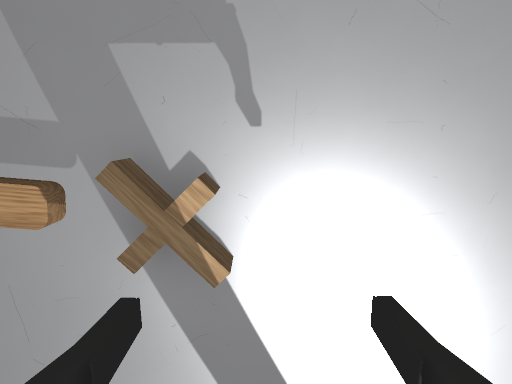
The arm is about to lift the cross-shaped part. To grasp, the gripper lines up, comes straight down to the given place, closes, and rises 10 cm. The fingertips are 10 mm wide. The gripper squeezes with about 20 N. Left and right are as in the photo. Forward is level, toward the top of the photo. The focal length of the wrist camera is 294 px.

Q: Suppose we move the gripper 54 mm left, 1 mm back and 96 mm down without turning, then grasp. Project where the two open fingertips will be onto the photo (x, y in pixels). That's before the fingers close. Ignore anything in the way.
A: (112, 223) and (225, 222)

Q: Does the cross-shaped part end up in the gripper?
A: Yes.

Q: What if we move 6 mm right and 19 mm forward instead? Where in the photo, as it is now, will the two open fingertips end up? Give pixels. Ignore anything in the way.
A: (157, 254) and (396, 252)

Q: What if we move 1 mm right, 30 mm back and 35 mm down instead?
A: (177, 325) and (337, 324)

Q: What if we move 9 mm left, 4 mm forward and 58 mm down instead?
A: (167, 235) and (308, 234)
